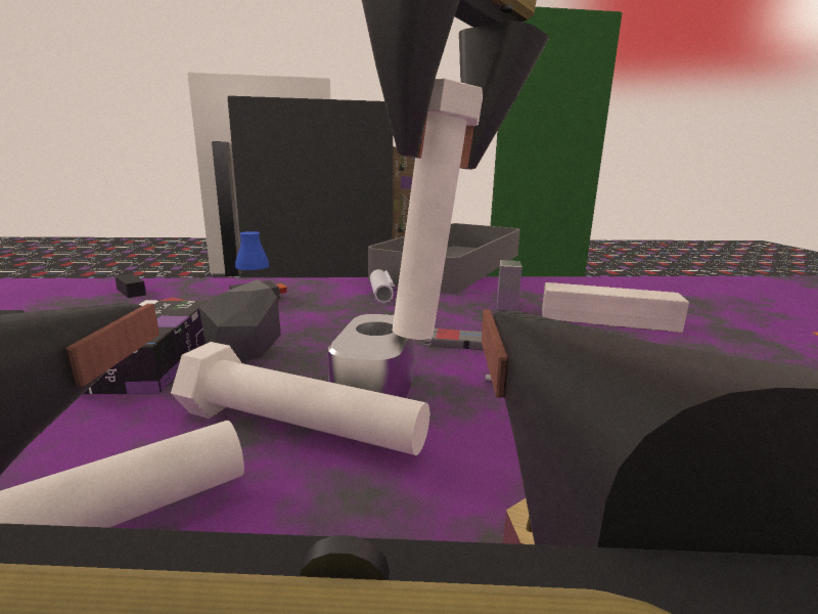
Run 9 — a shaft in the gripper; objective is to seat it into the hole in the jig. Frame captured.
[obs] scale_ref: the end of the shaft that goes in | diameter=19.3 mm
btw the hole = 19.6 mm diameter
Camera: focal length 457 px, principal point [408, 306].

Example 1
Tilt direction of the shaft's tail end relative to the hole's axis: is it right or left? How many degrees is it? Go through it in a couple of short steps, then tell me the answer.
Bottom at [412, 332]
50 mm back along its center line: [428, 224]
If it were straight, that would be at [415, 224]
The difference has a component of 13.4 px right
At about 2.29 px/mm, that's 13.4 / 2.29 = 5.9 mm
Its tail end leans asin(5.9 / 50) = 7° that way, so its bottom points left
Answer: 7° right

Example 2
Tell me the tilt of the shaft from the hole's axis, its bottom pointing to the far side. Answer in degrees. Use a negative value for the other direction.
-3

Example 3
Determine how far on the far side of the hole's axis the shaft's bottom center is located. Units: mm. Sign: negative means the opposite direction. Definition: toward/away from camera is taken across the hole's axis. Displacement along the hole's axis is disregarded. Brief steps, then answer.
Bottom at [412, 332], hole at [376, 328]
Gap along the axis ≈ 1.4 mm
Pushed straight in, it lands at [412, 335]
Its miss has a component of 6.5 px to the near side
Scale that way ≈ 0.75 px/mm
Offset = 6.5 / 0.75 = 8.7 mm
Answer: -8.7
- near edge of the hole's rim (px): [375, 335]
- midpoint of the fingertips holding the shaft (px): [439, 163]
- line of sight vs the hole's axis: 70°
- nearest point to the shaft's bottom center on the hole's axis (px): [376, 325]
